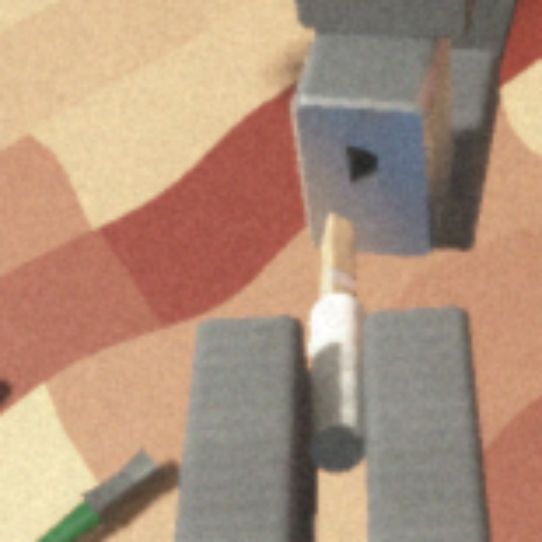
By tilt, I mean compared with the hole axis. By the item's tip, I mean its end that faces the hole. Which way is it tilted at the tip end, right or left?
left
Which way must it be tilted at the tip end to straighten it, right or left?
right
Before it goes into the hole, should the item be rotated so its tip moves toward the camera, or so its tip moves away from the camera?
It should be rotated so its tip moves toward the camera.
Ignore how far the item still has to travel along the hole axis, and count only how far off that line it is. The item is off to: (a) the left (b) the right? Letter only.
a
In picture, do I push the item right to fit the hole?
Yes
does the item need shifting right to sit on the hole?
yes
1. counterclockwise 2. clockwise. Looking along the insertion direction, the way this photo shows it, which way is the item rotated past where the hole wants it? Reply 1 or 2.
2
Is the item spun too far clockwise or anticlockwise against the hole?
clockwise
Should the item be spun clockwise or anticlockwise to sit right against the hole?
anticlockwise
